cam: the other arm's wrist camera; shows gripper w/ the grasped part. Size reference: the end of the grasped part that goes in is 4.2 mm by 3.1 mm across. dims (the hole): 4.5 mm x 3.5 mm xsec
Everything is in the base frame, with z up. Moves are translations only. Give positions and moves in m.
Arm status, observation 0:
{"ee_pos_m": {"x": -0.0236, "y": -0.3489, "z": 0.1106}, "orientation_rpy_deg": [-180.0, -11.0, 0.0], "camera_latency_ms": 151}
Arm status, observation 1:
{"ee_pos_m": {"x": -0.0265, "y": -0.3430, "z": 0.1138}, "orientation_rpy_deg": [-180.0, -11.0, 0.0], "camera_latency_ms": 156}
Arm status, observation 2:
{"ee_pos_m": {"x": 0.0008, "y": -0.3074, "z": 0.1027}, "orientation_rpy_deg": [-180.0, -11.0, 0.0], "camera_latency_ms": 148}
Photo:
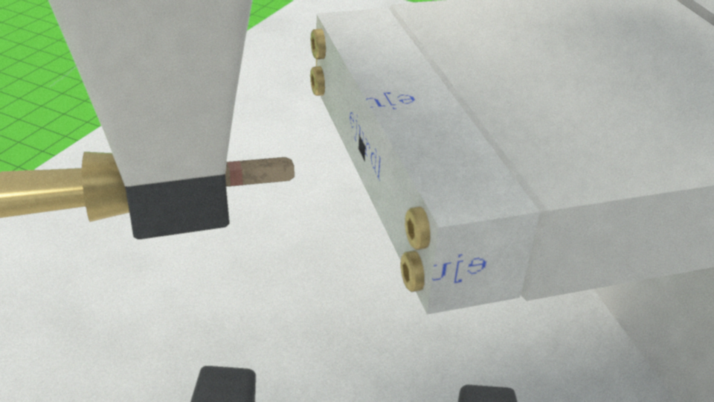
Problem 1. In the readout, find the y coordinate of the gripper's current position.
-0.3074

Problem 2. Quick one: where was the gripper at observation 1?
{"x": -0.0265, "y": -0.3430, "z": 0.1138}

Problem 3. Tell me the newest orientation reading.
[-180.0, -11.0, 0.0]
